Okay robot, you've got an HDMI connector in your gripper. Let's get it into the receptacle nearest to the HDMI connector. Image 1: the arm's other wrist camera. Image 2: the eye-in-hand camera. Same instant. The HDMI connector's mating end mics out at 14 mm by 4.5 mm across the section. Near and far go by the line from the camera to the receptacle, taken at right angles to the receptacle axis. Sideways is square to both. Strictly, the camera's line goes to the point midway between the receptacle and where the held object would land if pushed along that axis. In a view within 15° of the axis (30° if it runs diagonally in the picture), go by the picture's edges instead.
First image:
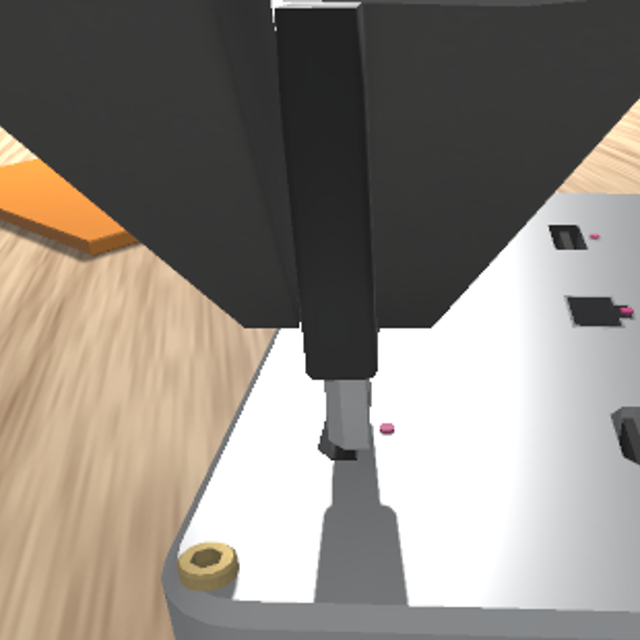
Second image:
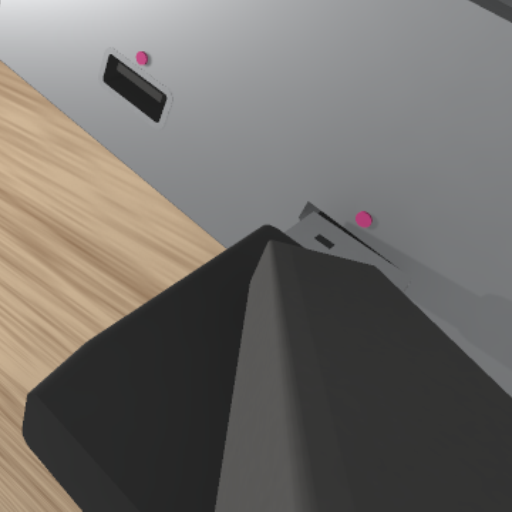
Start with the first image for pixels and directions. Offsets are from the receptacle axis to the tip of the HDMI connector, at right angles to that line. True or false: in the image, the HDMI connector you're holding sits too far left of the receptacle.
False
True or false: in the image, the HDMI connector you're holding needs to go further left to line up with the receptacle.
True
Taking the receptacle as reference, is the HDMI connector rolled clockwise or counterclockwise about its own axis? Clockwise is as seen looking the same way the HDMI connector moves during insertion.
Counterclockwise
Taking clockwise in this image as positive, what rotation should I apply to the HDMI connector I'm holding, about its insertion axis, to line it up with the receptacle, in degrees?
+4°
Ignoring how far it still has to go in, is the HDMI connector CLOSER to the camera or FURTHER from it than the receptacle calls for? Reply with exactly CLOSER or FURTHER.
CLOSER
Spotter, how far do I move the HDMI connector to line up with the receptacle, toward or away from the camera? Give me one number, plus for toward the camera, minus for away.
-2 mm
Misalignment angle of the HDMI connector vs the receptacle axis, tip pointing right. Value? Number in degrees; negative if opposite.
1
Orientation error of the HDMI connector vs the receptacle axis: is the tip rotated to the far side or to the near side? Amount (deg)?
2 degrees to the near side
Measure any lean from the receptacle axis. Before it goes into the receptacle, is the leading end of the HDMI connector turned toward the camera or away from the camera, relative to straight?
toward
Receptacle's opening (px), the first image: [343, 428]
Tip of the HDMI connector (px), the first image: [351, 421]
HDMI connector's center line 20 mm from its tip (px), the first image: [338, 247]
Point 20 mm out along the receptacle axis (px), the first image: [333, 261]
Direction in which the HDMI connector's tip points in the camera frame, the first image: [0.01, 0.84, 0.53]
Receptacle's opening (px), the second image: [344, 248]
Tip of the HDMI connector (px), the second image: [354, 256]
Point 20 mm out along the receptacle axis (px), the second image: [264, 327]
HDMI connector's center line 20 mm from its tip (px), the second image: [266, 339]
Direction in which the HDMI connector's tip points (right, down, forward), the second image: [0.61, -0.29, 0.74]
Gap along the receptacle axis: 2 mm
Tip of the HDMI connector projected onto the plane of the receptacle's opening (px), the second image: [360, 249]
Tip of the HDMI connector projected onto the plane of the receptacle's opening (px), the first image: [351, 435]
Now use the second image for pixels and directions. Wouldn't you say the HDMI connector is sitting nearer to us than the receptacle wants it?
Yes
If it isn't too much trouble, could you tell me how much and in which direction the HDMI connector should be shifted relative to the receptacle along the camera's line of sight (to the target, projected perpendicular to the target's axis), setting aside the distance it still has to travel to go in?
1 mm away from the camera
